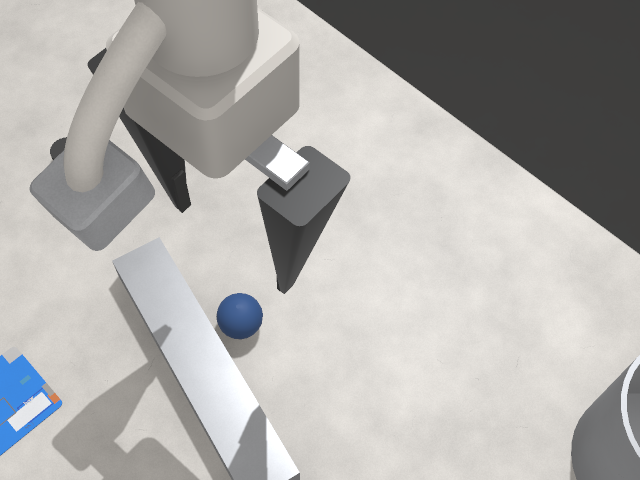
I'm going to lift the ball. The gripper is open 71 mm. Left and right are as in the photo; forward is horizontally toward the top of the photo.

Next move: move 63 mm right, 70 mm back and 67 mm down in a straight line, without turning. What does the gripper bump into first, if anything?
Nothing
